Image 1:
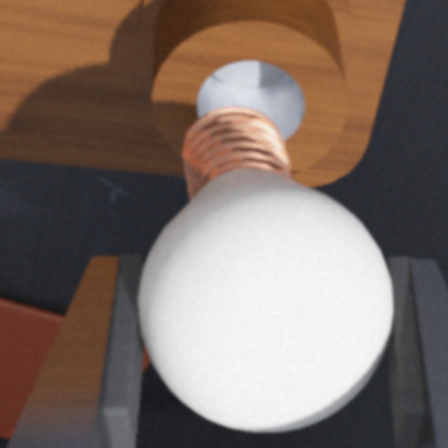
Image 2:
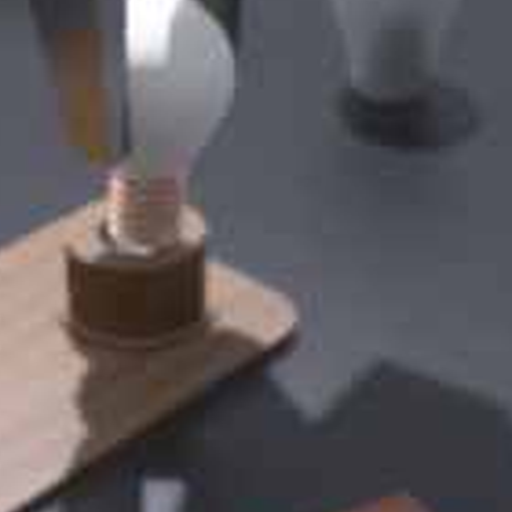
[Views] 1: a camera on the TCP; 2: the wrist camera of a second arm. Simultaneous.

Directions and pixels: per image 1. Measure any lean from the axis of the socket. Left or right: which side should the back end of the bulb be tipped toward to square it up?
Left

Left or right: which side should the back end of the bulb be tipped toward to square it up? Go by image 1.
Left

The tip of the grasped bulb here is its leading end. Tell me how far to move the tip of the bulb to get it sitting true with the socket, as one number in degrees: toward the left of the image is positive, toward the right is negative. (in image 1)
-6°

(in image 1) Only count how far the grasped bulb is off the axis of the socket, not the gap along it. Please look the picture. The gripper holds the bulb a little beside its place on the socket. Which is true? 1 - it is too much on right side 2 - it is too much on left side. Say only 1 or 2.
2

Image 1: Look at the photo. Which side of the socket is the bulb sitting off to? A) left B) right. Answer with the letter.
A

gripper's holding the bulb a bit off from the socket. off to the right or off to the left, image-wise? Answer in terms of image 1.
to the left

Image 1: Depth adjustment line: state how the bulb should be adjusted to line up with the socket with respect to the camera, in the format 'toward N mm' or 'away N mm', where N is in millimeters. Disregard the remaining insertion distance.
toward 3.9 mm
